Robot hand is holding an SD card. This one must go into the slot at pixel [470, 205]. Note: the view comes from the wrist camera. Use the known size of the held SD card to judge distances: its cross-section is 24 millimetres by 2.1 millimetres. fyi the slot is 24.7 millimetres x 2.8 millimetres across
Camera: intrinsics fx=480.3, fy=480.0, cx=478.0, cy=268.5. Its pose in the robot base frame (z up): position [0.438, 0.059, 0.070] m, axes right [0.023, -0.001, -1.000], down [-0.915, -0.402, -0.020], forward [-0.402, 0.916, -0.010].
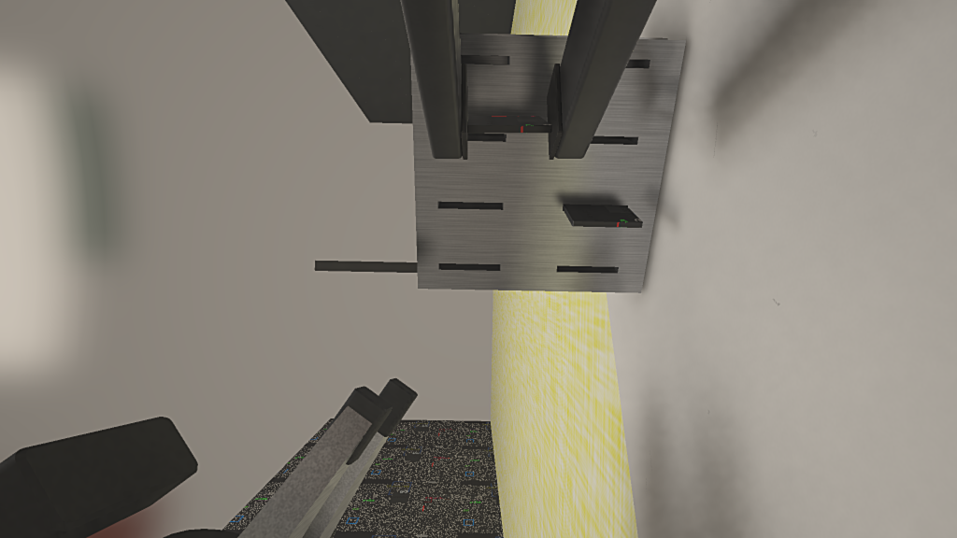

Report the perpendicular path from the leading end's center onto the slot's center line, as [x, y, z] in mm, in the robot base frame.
[-32.2, 0.0, 11.0]
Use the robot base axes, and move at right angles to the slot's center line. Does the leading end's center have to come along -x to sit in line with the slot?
yes
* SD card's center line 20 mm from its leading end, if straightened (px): [507, 126]
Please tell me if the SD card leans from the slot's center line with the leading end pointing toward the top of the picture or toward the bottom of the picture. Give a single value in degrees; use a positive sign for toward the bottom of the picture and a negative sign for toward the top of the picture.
1.3
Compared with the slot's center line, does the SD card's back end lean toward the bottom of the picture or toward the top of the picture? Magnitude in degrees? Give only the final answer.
1.3 degrees up
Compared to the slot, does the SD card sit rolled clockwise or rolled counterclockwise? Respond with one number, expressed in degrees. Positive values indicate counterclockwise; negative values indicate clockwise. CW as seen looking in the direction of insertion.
1.3
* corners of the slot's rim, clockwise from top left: [437, 201], [503, 202], [503, 209], [438, 208]
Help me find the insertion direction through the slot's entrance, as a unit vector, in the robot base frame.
[0.00, 1.00, 0.00]
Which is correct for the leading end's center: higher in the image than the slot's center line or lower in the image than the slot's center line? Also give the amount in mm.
32.0 mm higher
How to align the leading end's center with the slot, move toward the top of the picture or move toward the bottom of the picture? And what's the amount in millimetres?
32.0 mm down
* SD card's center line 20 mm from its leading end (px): [507, 124]
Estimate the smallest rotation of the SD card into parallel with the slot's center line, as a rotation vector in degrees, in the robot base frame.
[0, 0, -1]
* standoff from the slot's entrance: 3.5 mm
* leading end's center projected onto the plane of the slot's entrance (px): [503, 117]
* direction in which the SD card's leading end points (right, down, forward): [0.00, -0.38, 0.92]
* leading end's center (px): [503, 118]
